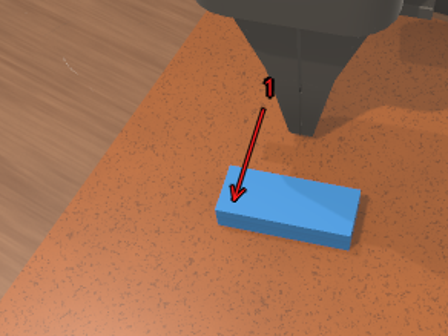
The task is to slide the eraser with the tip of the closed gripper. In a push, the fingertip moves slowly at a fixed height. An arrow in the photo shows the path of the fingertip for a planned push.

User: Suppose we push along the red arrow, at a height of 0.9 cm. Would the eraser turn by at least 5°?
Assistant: Yes
